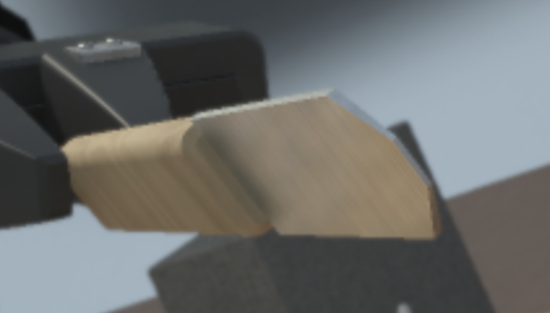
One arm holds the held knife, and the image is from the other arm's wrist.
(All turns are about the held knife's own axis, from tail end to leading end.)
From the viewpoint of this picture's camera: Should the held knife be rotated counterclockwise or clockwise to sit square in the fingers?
Clockwise
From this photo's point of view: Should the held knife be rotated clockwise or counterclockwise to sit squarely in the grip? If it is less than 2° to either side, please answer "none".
Clockwise
